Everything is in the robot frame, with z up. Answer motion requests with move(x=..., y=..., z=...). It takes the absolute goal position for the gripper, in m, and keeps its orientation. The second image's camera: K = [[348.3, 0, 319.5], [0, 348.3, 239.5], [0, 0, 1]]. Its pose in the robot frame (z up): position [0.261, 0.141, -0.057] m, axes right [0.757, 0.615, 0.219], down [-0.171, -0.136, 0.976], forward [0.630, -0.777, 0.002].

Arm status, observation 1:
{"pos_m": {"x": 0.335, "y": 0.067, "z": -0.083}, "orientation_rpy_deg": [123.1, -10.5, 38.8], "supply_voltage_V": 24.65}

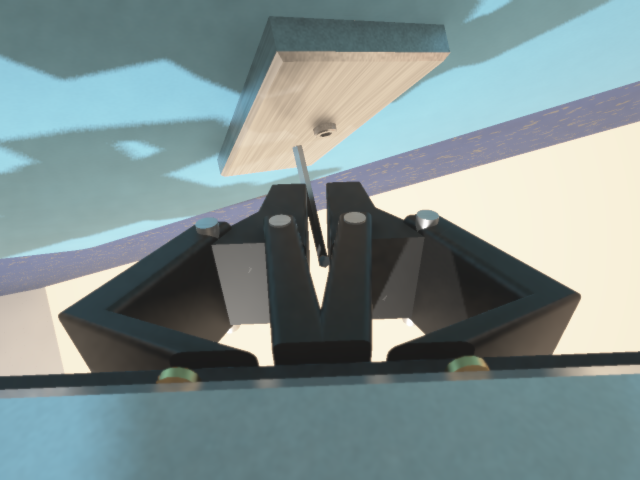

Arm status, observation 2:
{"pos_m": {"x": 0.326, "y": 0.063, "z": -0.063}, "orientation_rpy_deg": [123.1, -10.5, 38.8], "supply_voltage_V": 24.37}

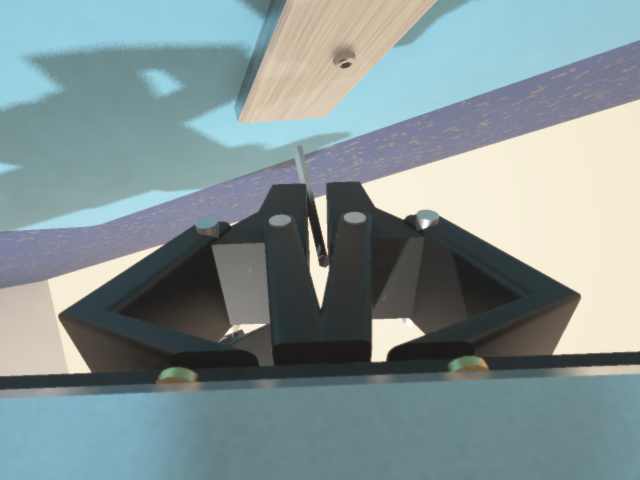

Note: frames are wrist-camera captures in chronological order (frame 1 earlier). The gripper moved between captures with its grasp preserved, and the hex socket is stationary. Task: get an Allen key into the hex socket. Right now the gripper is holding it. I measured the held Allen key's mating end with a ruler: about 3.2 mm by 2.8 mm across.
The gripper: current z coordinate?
-0.063
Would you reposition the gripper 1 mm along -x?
move(x=0.325, y=0.063, z=-0.063)
